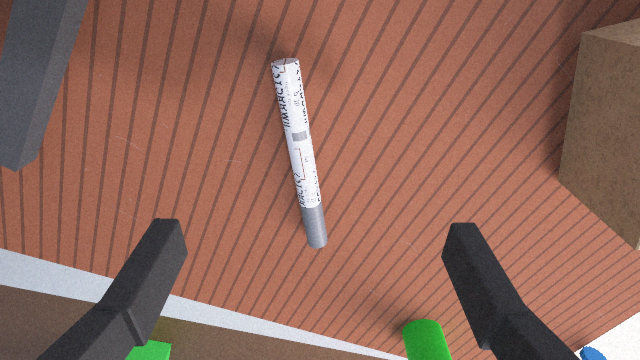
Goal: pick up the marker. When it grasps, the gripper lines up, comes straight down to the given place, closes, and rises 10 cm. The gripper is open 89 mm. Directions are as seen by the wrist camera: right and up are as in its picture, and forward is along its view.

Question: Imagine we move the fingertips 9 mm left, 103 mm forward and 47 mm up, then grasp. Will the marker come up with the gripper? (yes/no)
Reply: yes

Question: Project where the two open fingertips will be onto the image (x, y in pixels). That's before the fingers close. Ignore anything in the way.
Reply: (235, 137) and (371, 139)

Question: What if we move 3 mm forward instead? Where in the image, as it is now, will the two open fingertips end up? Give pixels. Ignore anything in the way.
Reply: (187, 236) and (441, 239)

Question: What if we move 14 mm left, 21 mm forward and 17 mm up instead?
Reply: (170, 185) and (390, 188)

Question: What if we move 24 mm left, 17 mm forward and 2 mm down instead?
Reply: (140, 233) and (367, 236)

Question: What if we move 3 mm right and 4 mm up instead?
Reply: (193, 226) and (454, 229)

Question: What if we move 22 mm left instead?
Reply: (119, 236) and (380, 240)

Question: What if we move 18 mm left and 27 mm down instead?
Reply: (131, 317) and (392, 319)

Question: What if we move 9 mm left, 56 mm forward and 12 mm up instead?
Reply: (211, 194) and (385, 196)

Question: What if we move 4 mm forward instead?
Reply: (189, 234) and (440, 238)
